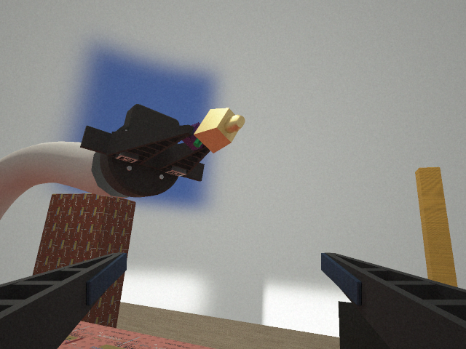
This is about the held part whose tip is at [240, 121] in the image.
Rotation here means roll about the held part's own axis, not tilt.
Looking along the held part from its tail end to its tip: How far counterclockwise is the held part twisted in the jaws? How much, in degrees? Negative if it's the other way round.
22

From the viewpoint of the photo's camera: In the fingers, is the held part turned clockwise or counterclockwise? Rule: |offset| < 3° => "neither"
Clockwise

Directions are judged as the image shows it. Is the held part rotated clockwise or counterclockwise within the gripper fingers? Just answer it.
Clockwise

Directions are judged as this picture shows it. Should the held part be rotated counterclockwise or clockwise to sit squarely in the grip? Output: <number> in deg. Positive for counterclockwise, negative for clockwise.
22
